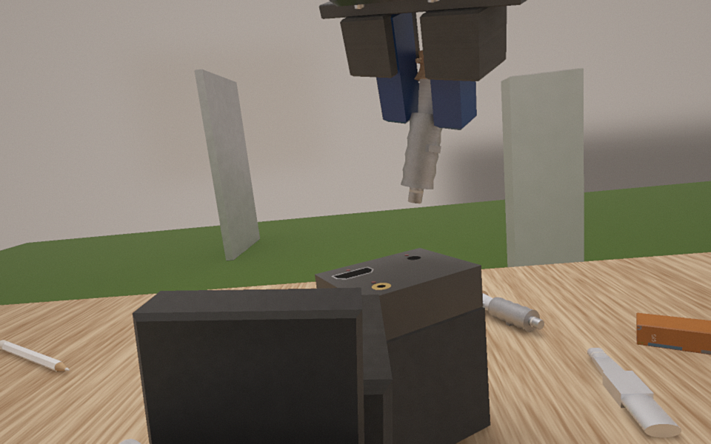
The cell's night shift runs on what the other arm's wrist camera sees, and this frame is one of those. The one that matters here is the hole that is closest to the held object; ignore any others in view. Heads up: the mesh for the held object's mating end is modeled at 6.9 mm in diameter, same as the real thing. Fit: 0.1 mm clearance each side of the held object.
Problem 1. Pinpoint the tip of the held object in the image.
[414, 202]

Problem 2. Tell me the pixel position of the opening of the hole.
[414, 257]

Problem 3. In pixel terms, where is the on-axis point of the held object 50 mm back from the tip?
[430, 96]

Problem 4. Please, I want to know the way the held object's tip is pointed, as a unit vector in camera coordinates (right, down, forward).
[-0.12, 0.97, 0.20]

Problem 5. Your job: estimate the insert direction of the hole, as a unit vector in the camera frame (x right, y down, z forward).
[0.10, 0.98, 0.19]

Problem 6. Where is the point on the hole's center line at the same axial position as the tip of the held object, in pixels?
[409, 202]

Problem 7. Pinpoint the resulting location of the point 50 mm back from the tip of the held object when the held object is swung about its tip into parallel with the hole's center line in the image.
[406, 96]

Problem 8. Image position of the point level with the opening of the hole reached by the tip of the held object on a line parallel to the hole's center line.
[419, 259]

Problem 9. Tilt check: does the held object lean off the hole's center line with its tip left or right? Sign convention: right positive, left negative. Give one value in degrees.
-12.6

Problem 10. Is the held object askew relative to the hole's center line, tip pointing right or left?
left
